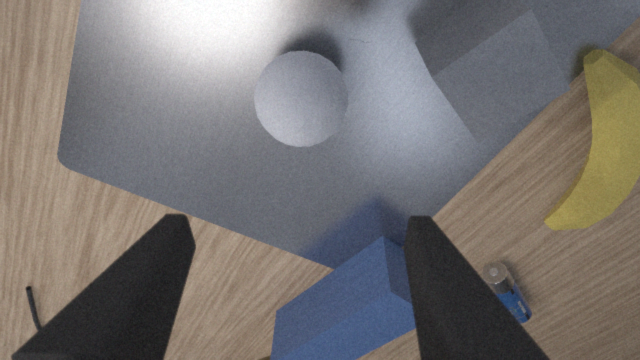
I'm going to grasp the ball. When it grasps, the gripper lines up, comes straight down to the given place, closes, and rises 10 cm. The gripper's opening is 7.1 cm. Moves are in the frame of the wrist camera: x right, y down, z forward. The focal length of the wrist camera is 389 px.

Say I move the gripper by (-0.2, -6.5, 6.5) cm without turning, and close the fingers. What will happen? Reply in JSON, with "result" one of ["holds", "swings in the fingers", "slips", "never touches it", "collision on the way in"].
{"result": "slips"}
